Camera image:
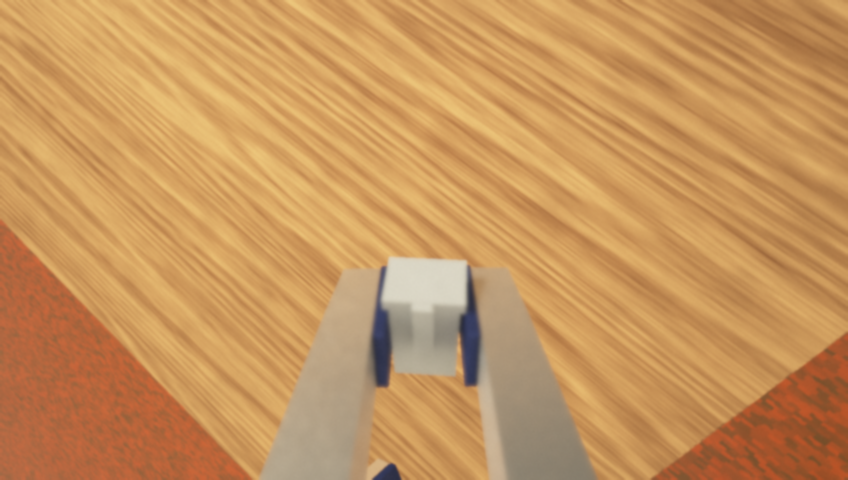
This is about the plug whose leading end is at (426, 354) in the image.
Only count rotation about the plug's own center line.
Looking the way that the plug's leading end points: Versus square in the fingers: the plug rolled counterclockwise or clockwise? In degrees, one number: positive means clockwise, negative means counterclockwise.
5
